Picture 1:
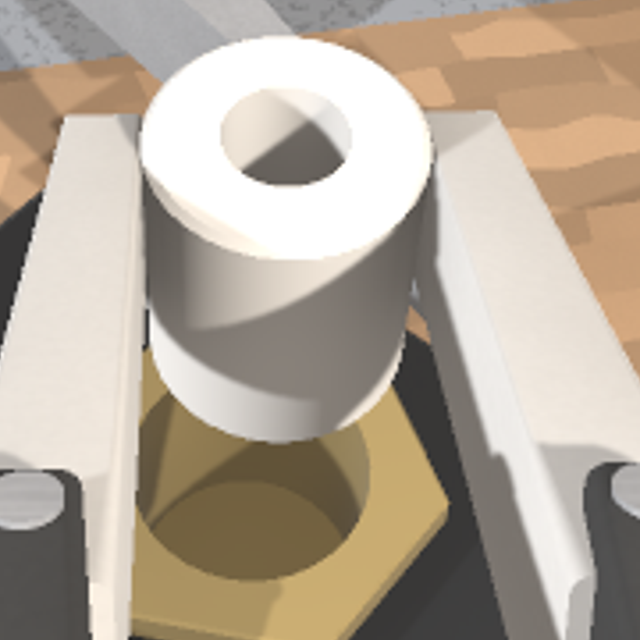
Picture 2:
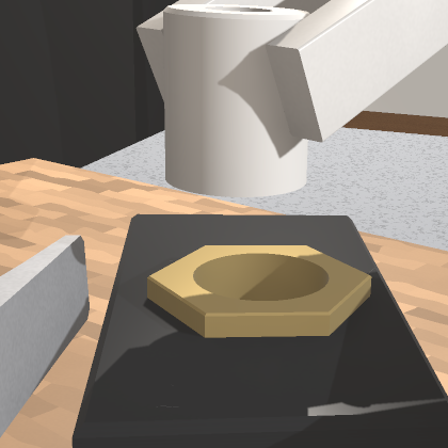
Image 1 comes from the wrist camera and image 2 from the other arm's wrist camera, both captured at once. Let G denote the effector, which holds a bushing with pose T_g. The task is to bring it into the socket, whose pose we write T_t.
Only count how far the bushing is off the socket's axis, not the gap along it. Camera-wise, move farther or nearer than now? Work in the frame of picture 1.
Nearer
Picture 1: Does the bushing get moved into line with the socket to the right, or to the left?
left
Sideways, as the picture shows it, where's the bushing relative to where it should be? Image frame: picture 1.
Too far right
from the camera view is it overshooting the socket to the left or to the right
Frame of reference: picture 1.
to the right
